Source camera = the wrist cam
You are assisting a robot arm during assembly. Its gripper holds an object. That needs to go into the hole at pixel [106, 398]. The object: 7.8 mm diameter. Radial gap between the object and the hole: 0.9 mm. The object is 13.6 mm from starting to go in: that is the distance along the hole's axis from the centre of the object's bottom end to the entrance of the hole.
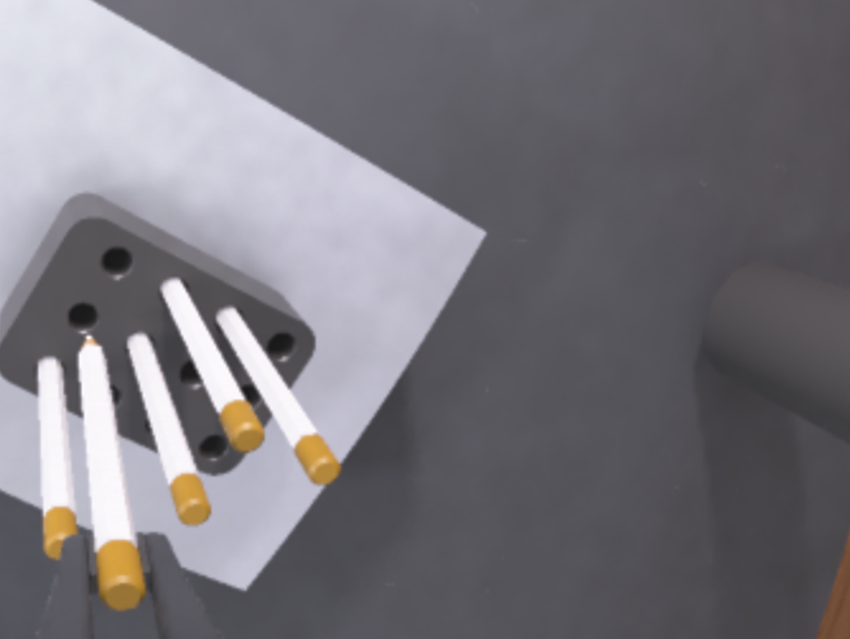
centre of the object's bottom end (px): (88, 336)
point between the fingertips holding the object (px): (114, 542)
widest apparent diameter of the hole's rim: 29 px
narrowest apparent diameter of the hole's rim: 25 px
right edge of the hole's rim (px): (120, 395)
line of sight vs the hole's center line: 26 degrees
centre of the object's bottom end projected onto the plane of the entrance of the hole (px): (86, 321)
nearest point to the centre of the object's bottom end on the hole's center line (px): (110, 416)
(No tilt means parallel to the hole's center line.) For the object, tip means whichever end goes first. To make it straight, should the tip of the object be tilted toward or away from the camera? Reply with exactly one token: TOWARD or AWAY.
TOWARD
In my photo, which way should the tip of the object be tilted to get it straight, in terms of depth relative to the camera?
Toward the camera
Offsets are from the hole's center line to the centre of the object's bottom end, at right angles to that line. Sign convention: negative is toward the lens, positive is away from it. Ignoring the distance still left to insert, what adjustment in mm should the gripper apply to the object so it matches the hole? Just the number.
29.1
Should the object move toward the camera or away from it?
away
